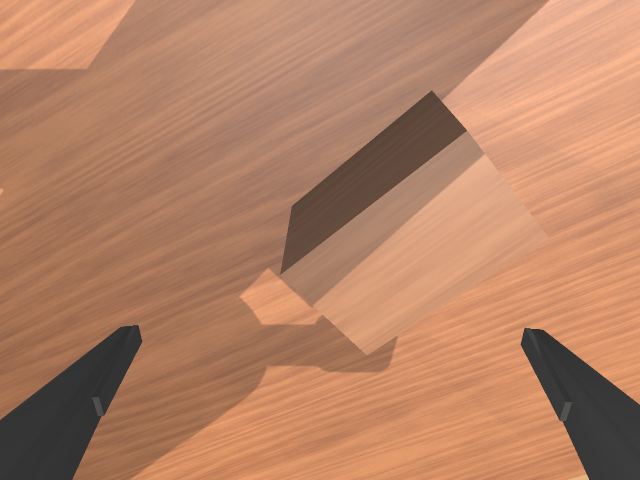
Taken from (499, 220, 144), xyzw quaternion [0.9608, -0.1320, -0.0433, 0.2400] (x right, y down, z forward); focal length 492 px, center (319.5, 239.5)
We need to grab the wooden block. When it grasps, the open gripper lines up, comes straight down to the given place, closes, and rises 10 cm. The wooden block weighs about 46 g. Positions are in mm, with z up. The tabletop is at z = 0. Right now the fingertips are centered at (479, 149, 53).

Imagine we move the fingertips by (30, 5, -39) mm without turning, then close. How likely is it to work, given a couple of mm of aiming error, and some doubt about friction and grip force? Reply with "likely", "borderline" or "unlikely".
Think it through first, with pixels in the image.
Open fingertips: (271, 212) and (578, 213)
Their height above the table: 13 mm
Way in: clear.
The fingers overlap it by 28 mm from their tips.
Width at the pads: 44 mm
Once gripped, the pads press on it about 25° from head-on.
Weight: about 46 g
Center of mass: (400, 219), 3 mm horizontally from the middle of where it's gripped
The pads can hold that.
Answer: likely

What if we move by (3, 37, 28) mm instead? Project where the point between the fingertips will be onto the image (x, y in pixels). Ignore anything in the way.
(283, 263)

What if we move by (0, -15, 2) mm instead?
(345, 386)

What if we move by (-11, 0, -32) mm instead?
(295, 272)

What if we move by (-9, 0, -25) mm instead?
(300, 283)

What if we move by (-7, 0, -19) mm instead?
(303, 295)

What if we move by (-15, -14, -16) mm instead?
(293, 347)

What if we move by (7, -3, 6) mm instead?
(364, 355)
